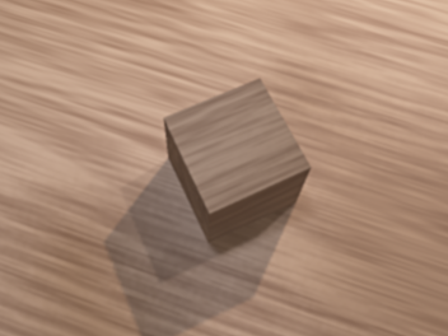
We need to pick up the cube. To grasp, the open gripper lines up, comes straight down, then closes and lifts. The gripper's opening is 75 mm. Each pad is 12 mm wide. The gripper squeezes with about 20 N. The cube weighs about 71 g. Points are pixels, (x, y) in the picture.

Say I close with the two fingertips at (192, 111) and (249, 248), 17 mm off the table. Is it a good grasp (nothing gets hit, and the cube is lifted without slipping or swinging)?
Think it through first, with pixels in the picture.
Way in: clear.
The fingers overlap it by 32 mm from their tips.
Width at the pads: 49 mm
Once gripped, the pads press on it head-on.
Weight: about 71 g
Center of mass: (233, 162), 8 mm horizontally from the middle of where it's gripped
The pads can hold that.
Answer: Yes
